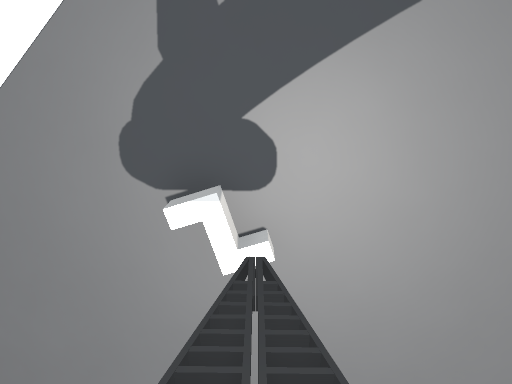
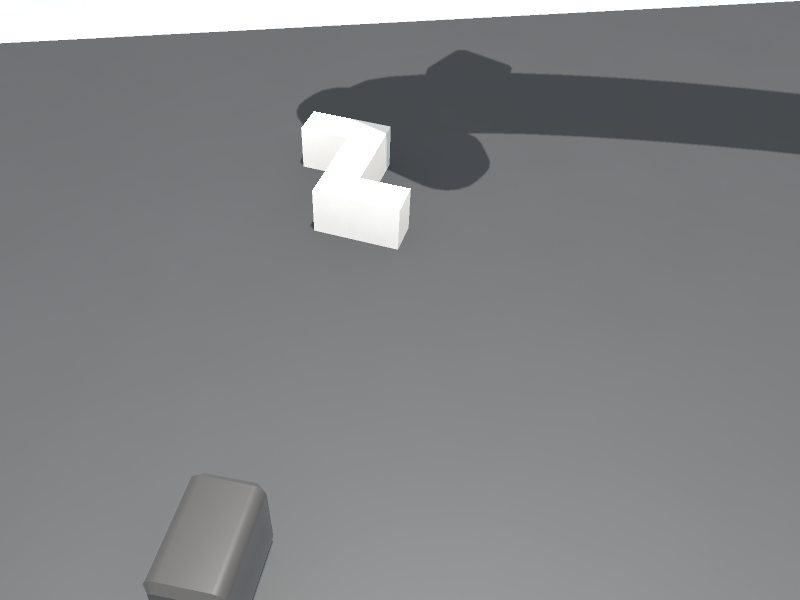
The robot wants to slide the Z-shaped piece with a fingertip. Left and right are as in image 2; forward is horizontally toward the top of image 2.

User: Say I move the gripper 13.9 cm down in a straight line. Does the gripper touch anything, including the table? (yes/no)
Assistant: yes
